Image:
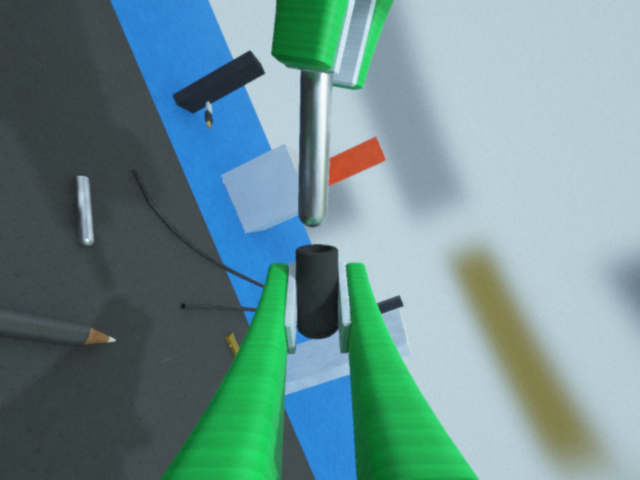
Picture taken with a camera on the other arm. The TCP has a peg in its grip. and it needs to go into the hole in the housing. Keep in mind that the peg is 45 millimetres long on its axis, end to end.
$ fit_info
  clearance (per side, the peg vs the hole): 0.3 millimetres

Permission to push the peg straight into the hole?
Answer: Not yet. Swing the peg's tail end 2.2 deg to the left and 2.0 deg further from the camera, pivoting on its leading end. Shift the peg 1 mm to the right and 2 mm further from the camera. Then push it straight in.

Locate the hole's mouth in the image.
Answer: (317, 248)

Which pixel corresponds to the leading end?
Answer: (312, 226)

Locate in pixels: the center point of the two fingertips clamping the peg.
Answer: (320, 76)

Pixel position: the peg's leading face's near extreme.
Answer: (312, 228)

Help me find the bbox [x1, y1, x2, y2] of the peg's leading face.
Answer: [305, 225, 318, 228]

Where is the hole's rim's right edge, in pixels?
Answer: (332, 248)

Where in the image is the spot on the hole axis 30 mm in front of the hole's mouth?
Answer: (316, 131)

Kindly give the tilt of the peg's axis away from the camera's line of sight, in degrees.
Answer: 78.3

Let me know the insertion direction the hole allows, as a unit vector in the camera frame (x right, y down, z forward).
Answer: [0.01, 0.98, 0.20]

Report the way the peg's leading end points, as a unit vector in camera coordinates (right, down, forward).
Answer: [-0.03, 0.97, 0.24]

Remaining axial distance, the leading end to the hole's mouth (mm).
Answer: 6 mm

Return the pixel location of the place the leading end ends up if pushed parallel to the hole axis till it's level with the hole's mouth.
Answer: (312, 250)

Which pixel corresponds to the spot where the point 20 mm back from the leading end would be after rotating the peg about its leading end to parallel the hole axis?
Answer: (311, 146)
